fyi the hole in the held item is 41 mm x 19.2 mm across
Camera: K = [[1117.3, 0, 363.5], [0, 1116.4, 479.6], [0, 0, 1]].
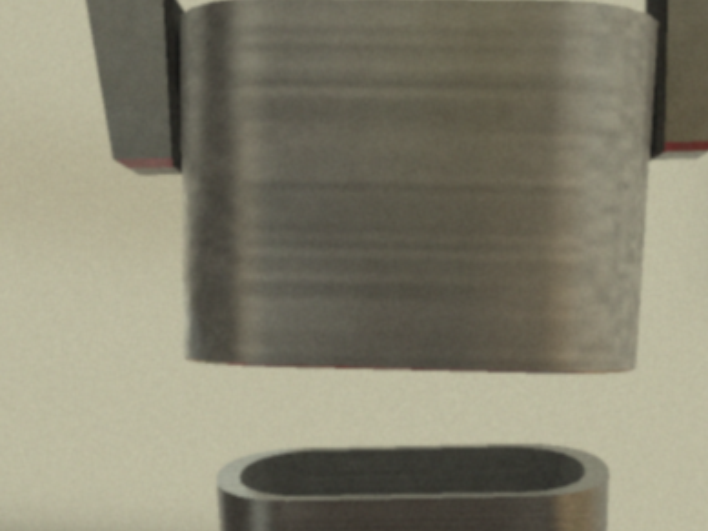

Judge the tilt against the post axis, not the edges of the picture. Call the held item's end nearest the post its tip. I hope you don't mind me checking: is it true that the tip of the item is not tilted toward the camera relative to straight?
No
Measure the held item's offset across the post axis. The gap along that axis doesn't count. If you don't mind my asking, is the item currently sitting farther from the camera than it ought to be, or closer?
farther
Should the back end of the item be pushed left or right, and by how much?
Left, 3°
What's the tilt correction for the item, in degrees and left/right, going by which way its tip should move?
3° right
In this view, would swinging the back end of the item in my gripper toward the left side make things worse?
No
